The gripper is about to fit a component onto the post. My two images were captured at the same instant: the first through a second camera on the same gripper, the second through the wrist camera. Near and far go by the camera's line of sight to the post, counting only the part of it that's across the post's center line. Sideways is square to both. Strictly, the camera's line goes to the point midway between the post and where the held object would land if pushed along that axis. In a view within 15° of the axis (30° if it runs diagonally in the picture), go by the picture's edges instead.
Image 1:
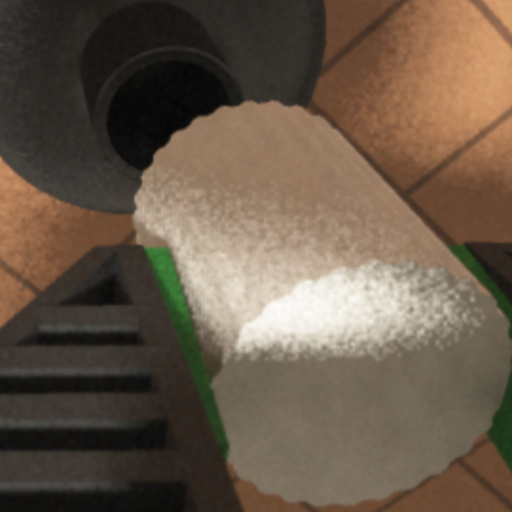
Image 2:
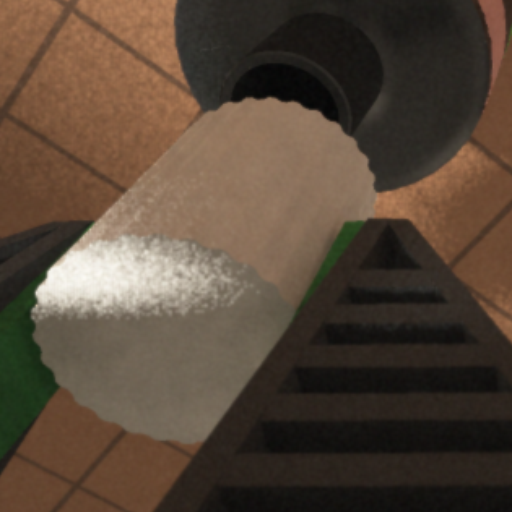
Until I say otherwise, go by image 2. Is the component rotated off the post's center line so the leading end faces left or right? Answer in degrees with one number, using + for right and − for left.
-2

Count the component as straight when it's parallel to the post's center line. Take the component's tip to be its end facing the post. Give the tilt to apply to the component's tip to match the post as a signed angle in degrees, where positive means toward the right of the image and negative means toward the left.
+2°

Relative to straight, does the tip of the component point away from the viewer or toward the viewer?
away

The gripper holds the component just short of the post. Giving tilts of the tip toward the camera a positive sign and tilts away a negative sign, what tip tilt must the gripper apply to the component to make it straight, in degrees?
+3°

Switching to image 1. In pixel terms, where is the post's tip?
x=169, y=119

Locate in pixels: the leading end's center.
x=245, y=206

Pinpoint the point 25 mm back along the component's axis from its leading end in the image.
x=344, y=365

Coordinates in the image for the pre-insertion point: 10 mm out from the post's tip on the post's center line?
x=185, y=158

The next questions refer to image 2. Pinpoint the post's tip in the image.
x=285, y=113

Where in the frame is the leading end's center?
x=277, y=187

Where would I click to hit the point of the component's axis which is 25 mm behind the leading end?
x=188, y=323

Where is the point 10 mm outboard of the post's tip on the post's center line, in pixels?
x=255, y=146

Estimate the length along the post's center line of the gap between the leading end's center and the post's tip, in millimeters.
16.8 mm

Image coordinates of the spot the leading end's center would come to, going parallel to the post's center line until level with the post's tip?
x=324, y=126

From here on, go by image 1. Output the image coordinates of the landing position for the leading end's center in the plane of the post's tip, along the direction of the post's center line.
x=210, y=134

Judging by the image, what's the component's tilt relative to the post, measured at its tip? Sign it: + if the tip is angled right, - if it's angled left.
-3°

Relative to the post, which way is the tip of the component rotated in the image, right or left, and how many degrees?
Left, 3 degrees
